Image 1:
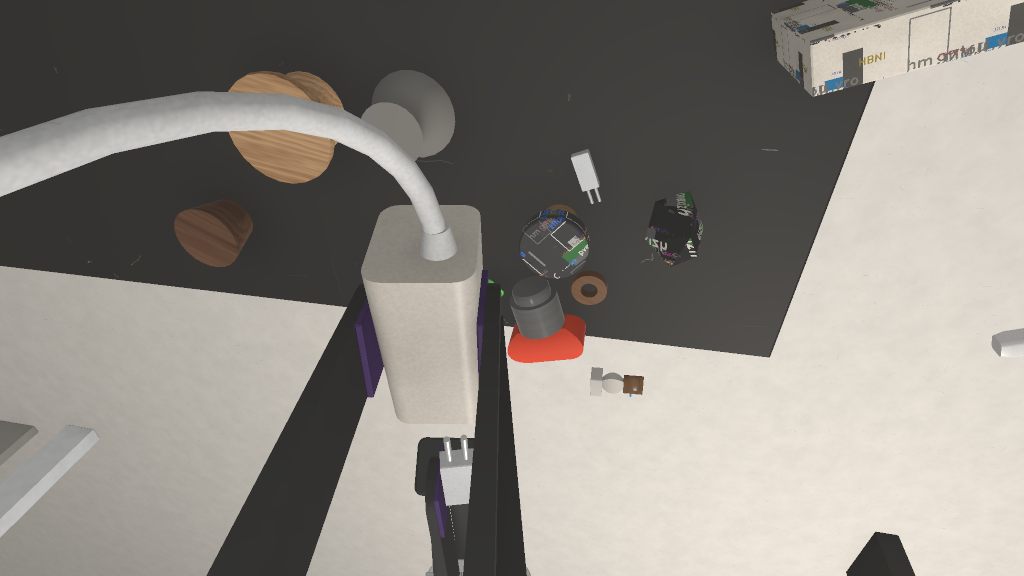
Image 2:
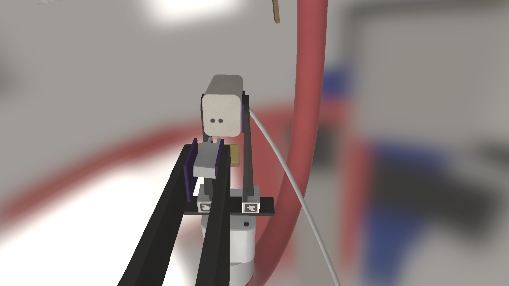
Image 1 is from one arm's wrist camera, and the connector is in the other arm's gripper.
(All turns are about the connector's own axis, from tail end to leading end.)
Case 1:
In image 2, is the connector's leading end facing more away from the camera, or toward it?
Away

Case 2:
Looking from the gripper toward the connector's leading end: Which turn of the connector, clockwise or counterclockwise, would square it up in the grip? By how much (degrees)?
6 deg counterclockwise
